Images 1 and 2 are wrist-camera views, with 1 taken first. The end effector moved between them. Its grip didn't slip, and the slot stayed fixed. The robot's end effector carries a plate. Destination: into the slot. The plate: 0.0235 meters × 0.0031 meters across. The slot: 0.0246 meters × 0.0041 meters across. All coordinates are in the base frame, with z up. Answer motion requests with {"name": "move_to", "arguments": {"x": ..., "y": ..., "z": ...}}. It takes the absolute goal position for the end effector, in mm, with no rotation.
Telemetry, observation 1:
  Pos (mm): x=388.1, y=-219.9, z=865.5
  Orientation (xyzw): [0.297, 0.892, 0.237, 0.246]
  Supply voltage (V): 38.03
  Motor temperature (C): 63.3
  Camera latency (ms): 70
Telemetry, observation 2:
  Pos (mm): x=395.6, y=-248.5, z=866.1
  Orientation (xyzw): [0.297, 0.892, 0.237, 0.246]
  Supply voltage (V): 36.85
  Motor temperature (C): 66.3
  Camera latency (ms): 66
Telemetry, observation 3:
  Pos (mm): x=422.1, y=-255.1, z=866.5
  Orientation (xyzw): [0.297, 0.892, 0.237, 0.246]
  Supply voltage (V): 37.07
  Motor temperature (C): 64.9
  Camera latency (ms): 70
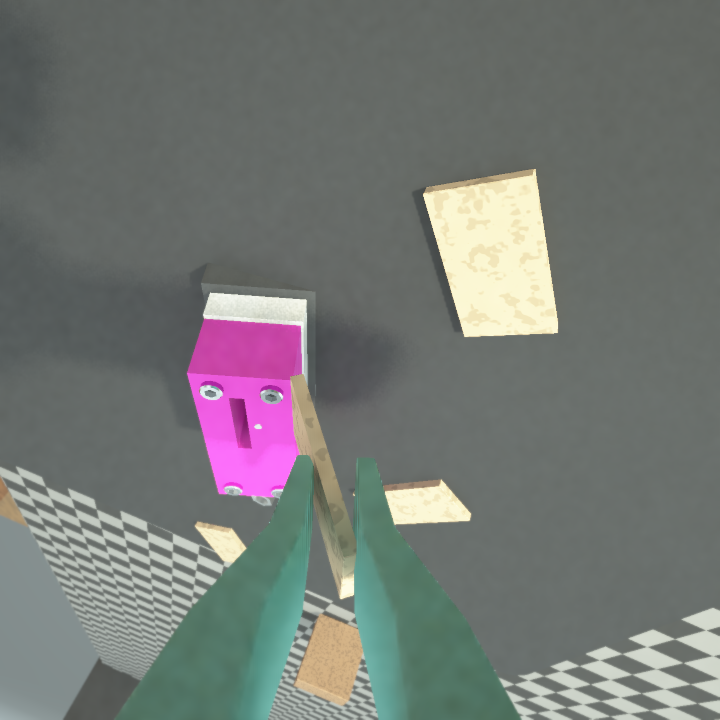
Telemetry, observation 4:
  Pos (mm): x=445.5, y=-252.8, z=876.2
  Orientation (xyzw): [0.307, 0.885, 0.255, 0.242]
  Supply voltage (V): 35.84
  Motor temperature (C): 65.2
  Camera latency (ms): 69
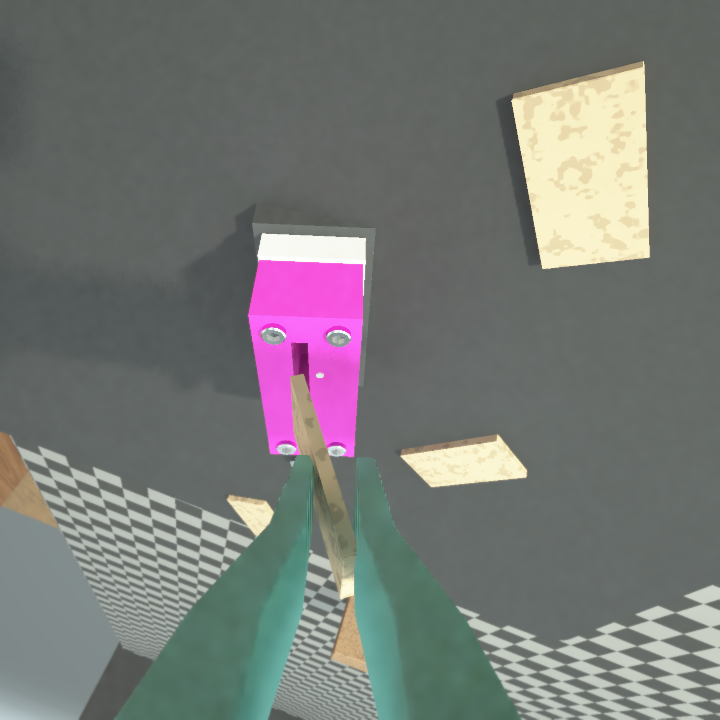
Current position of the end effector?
x=445.5, y=-252.8, z=876.2
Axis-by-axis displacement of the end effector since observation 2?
x=49.9, y=-4.3, z=10.1
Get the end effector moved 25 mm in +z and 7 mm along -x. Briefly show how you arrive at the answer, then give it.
Now at x=445.5, y=-252.8, z=876.2
Move by x=-7.0, y=0.0, z=25.0
x: 445.5 - 7.0 = 438.5
y: -252.8 + 0.0 = -252.8
z: 876.2 + 25.0 = 901.2
=> {"name": "move_to", "arguments": {"x": 438.5, "y": -252.8, "z": 901.2}}
